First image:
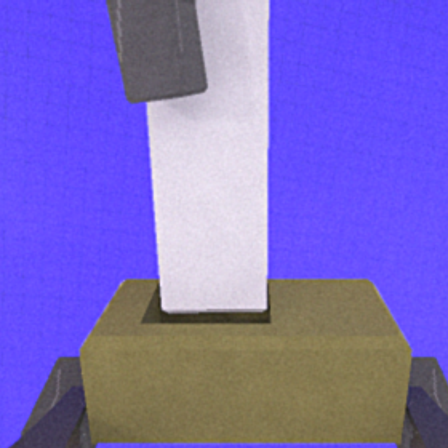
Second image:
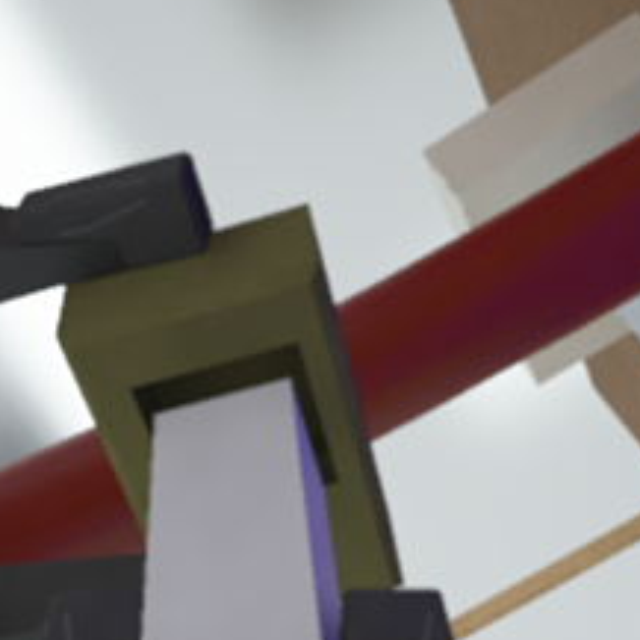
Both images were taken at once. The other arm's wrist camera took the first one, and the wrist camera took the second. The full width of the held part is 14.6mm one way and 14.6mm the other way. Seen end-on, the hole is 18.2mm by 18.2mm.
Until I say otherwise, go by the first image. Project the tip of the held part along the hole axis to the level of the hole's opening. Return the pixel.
[217, 301]
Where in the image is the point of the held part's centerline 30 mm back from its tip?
[210, 76]
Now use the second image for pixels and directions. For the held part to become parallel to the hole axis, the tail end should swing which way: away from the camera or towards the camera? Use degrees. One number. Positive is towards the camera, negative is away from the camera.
0
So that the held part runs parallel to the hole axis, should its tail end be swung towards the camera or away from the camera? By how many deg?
0 degrees
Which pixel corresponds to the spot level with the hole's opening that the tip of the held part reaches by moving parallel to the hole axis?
[241, 446]
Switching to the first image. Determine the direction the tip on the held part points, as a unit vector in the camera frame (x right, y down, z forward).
[0.00, 0.90, 0.44]
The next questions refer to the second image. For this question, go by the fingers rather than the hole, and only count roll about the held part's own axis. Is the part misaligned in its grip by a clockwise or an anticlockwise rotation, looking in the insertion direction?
Anticlockwise
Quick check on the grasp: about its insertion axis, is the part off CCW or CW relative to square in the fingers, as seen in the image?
CCW
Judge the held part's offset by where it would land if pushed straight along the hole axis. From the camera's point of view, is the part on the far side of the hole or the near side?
The far side
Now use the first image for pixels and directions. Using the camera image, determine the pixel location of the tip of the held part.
[217, 297]
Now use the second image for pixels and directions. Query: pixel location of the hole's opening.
[238, 437]
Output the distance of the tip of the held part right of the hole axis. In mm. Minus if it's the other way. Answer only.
0
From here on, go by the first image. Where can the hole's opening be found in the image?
[209, 301]
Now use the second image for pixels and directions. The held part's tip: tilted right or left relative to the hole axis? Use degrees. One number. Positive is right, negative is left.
0
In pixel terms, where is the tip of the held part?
[241, 449]
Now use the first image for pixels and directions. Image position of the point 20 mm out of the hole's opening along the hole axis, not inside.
[205, 163]
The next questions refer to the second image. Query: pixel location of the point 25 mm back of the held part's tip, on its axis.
[249, 599]
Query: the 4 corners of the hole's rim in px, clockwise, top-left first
[129, 388], [298, 341], [339, 482], [185, 522]
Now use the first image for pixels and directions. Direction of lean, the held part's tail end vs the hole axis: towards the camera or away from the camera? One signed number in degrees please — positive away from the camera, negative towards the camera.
0
